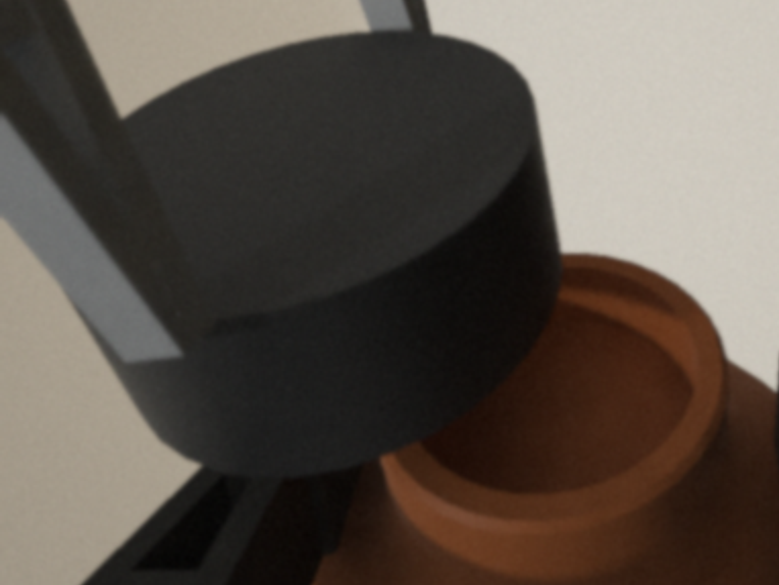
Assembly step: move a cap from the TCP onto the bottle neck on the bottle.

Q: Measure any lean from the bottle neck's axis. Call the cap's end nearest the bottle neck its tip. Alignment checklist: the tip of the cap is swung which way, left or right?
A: right
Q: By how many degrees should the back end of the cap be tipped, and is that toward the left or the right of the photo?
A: 4°, toward the right.
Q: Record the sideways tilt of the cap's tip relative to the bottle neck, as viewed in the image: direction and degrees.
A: Right, 4°
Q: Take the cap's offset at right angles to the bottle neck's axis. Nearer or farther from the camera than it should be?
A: farther
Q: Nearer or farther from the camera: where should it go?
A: nearer
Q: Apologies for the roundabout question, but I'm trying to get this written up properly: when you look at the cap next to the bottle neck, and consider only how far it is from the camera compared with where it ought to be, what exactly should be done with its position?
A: Move it closer to the camera
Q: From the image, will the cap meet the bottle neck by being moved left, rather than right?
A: No
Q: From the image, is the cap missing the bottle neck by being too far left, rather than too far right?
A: Yes
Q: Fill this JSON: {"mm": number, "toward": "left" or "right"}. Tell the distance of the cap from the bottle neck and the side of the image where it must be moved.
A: {"mm": 20.3, "toward": "right"}
